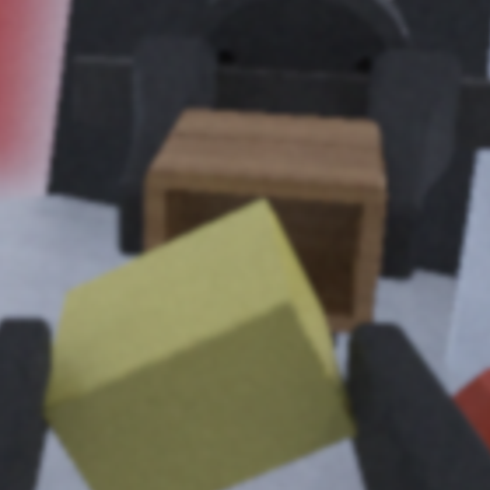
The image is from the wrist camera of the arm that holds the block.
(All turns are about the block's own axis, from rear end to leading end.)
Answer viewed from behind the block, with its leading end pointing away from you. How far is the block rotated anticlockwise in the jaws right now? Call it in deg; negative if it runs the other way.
+28

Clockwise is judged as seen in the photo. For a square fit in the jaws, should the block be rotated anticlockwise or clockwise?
clockwise

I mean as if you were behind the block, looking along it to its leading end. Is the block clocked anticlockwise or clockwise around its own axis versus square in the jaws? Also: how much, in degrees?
anticlockwise, 28°

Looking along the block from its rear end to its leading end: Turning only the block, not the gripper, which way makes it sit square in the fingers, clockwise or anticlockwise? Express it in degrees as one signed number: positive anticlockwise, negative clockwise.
-28
